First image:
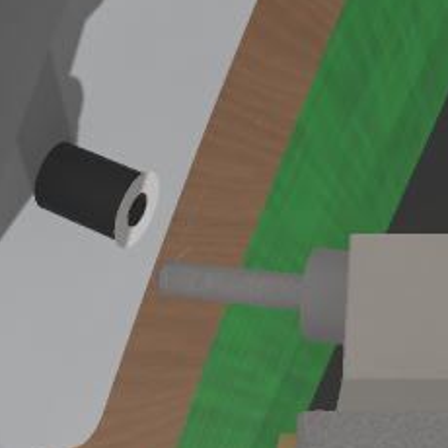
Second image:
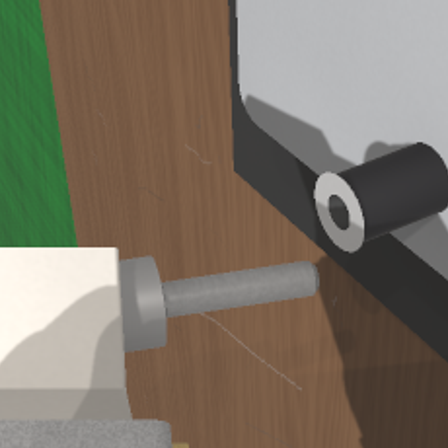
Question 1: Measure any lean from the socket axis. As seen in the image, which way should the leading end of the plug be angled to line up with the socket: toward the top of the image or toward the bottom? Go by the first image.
top
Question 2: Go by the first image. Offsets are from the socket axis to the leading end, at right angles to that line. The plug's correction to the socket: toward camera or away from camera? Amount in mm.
Away from camera, 2 mm.
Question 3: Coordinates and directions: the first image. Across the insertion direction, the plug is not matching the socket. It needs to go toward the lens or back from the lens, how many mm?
Back from the lens, 2 mm.
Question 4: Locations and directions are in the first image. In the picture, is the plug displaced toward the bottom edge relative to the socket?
Yes
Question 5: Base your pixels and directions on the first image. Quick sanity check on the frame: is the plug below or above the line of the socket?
Below
